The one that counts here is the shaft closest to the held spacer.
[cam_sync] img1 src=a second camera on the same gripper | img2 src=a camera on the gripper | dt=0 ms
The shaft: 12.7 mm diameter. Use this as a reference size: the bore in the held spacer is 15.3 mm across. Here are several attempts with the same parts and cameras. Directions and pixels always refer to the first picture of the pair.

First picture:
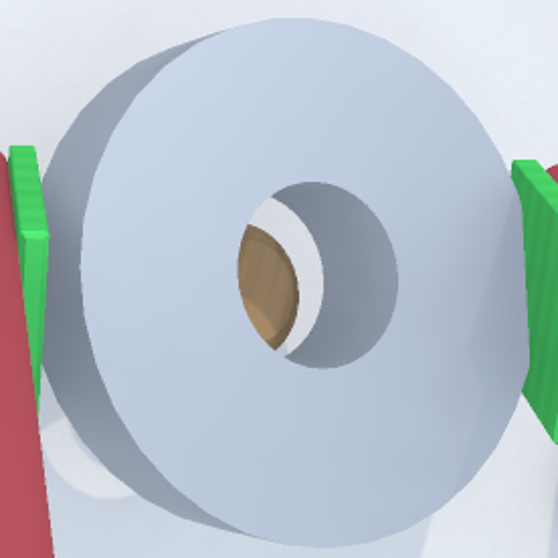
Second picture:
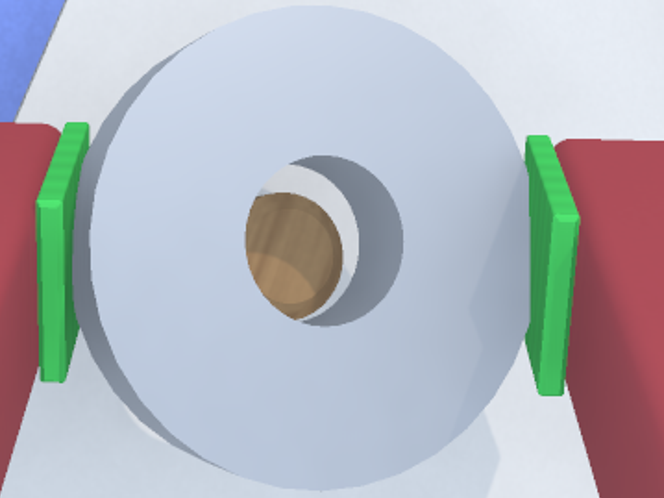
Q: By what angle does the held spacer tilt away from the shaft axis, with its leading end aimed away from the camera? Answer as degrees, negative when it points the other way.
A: 1
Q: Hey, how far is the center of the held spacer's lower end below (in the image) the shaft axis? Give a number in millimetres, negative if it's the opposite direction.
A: -1.3
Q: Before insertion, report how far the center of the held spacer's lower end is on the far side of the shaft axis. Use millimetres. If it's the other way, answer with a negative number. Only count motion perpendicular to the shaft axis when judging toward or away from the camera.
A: -1.0
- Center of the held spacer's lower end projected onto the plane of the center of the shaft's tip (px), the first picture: (238, 278)
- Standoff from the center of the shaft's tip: 1.9 mm

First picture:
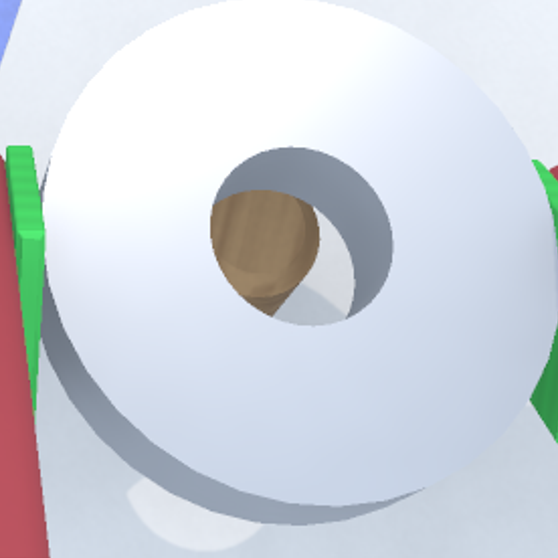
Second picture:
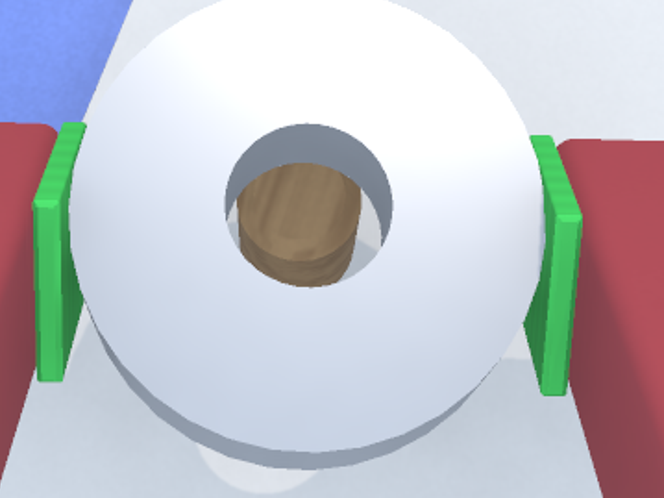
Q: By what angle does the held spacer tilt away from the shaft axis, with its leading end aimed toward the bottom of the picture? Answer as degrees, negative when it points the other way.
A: 0
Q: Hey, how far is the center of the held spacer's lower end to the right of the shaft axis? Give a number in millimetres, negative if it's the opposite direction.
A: 0.3
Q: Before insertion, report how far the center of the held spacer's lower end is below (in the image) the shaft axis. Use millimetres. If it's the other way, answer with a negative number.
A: 5.1
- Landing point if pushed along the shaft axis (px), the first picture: (264, 279)
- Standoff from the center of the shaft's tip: 2.3 mm
